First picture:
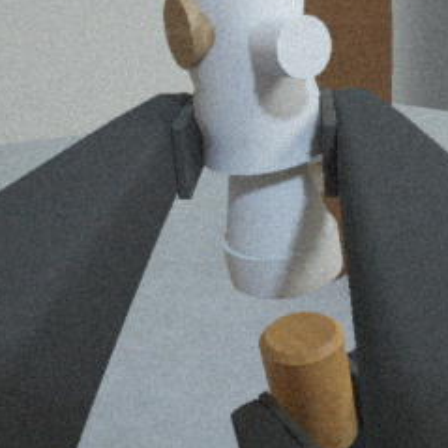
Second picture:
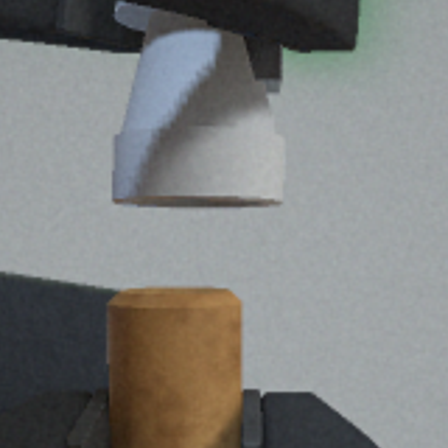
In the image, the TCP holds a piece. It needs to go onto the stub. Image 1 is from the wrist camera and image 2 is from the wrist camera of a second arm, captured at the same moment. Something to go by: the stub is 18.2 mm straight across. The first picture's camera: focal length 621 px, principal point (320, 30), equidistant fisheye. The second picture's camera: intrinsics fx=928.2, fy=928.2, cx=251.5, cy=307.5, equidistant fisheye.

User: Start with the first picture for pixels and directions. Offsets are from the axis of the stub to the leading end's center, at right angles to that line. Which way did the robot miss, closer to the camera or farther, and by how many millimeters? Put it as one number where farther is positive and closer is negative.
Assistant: +7.2 mm

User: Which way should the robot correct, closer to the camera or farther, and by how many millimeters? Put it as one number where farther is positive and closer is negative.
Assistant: -7.2 mm

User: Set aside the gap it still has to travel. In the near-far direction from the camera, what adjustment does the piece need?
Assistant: Move it nearer the camera.

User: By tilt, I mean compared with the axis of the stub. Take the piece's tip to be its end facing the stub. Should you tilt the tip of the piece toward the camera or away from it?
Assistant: away

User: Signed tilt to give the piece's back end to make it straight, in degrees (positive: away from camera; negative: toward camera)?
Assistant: -2°

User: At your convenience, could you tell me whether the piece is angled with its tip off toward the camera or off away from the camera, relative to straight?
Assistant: Toward
